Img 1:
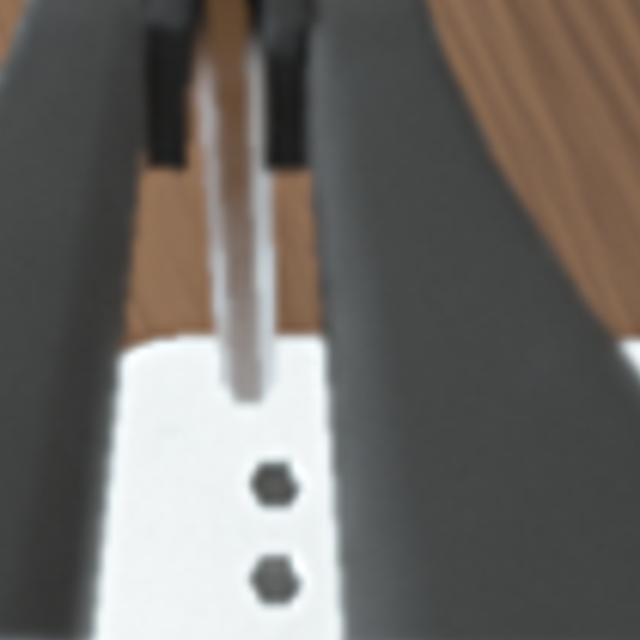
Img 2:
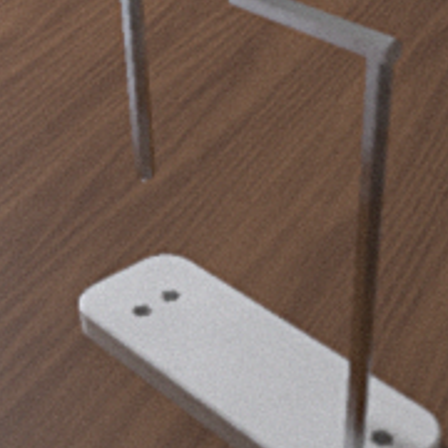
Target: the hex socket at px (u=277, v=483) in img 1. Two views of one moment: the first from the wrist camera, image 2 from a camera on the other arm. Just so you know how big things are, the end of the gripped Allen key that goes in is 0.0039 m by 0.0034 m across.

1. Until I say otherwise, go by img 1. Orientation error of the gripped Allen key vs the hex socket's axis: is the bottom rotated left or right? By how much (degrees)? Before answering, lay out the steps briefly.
Bottom at (248, 383)
50 mm back along its center line: (231, 54)
If it were straight, that would be at (259, 76)
The difference has a component of 29.5 px left
At about 18.15 px/mm, that's 29.5 / 18.15 = 1.6 mm
Its top leans asin(1.6 / 50) = 2° that way, so its bottom points right
Answer: 2° right
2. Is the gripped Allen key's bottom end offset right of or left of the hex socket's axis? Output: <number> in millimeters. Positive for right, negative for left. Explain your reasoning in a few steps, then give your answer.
Bottom at (248, 383), hex socket at (277, 483)
Gap along the axis ≈ 28.5 mm
Pushed straight in, it lands at (243, 509)
Its miss has a component of 31.8 px left
Scale that way ≈ 13.09 px/mm
Offset = 31.8 / 13.09 = 2.4 mm
Answer: -2.4
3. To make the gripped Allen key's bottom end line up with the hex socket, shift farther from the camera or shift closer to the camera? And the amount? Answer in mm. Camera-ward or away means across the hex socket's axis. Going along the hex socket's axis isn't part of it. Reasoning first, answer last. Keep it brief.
Img 1: bottom at (248, 383), hex socket at (277, 483)
Img 2: bottom at (145, 176), hex socket at (170, 295)
Let g be the gap along the axis, d the offset away from img 1's camera, and s the offset to the right in img 1
s ≈ -2.4 mm
In img 1 it looks 6.6 mm out along the axis: 0.3 g + 0.95 d + 0.02 s = 6.6
In img 2 it looks 23.5 mm out along the axis: 0.81 g + 0.33 d - 0.49 s = 23.5
Solving: g = 28.4 mm, d = -2.0 mm
Answer: 2.0 mm farther
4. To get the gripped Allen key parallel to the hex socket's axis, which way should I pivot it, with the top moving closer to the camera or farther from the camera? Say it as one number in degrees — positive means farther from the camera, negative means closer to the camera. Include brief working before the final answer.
If it were straight, the gripped Allen key would be seen about 19° from end-on
It's seen about 21° from end-on
Its top leans 21 - 19 = 2° farther from the camera, so its bottom points closer to the camera
Answer: -2
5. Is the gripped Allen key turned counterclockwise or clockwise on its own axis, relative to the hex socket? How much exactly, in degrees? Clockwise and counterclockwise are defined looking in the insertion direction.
Hard to tell from this view: somewhere between 19° clockwise and 10° counterclockwise. I'd look again from closer, or from another side.
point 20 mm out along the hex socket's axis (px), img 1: (282, 396)
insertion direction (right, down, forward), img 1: [-0.01, 0.51, 0.86]
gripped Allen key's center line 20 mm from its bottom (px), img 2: (138, 78)
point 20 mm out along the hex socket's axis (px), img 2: (164, 214)
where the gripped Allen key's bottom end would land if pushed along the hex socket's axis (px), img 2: (155, 294)
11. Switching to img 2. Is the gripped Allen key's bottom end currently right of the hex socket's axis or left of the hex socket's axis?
left
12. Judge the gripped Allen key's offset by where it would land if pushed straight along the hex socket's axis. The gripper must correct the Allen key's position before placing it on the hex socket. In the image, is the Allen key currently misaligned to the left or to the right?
To the left
